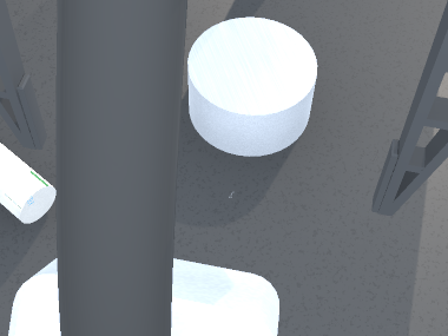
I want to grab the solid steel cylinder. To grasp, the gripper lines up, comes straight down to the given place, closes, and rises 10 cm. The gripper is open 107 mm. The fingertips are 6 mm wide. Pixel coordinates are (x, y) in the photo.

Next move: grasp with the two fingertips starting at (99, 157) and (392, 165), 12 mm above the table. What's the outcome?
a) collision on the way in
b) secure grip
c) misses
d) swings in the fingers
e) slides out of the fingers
c
